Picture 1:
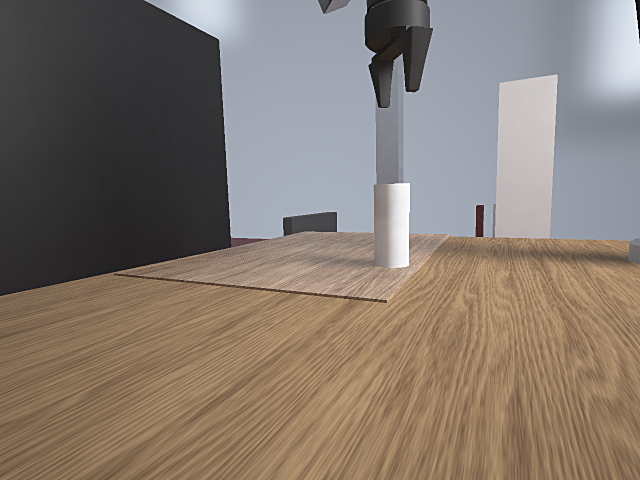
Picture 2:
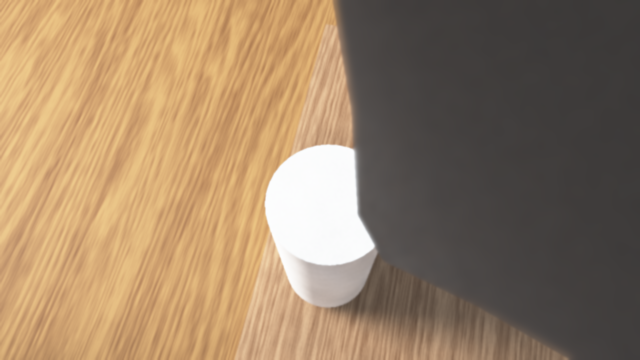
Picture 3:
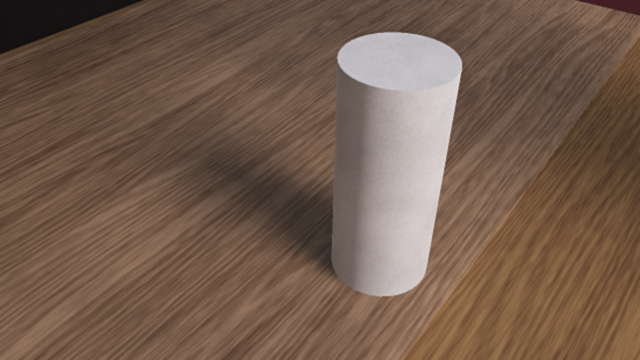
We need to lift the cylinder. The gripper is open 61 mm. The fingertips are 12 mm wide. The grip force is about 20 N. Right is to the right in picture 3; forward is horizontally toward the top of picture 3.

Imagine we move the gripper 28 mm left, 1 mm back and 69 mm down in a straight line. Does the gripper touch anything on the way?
No
